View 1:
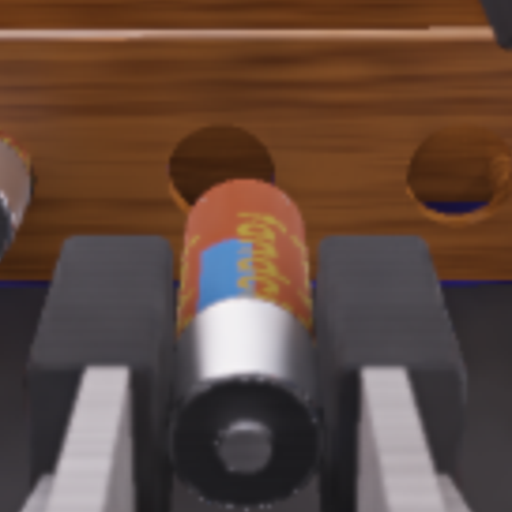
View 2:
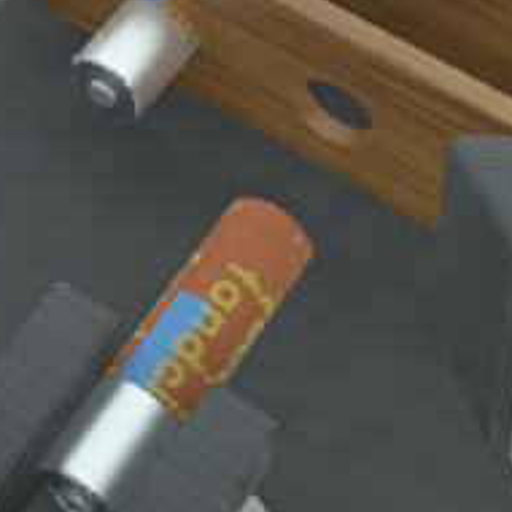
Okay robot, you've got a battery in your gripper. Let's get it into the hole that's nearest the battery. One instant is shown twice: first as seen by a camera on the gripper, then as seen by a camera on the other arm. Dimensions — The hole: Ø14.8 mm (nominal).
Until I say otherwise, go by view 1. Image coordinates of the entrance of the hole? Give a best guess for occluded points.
(221, 176)

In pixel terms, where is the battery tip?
(244, 233)

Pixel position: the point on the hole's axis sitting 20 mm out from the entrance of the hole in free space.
(218, 230)

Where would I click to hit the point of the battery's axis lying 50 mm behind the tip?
(245, 443)

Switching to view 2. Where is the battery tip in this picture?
(272, 229)

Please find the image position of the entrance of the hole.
(333, 113)

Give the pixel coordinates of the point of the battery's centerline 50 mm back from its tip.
(78, 498)

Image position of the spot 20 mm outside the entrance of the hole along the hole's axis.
(269, 201)

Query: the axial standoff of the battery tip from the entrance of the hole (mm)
25 mm

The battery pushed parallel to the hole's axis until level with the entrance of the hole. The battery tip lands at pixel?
(351, 118)

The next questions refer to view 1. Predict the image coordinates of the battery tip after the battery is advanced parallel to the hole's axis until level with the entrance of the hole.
(244, 166)

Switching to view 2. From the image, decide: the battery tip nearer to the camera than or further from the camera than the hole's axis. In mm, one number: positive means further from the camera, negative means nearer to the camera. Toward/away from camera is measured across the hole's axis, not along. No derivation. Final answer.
-2

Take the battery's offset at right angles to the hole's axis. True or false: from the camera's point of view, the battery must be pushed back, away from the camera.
True

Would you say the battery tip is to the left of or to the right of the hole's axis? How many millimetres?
Right, 3 mm

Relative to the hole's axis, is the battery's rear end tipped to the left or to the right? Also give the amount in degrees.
0°

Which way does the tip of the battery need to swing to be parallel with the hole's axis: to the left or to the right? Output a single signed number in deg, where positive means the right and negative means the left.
0
